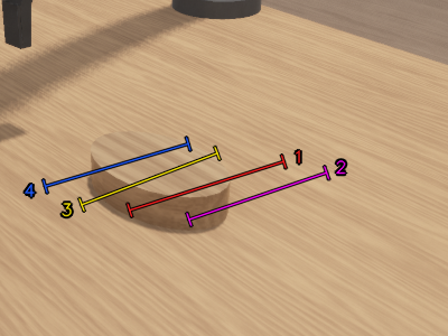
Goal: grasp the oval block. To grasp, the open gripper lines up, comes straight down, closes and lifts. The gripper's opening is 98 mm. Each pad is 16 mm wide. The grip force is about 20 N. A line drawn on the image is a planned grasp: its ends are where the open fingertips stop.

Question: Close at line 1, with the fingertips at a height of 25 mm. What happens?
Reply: The fingers miss it, and close on air.
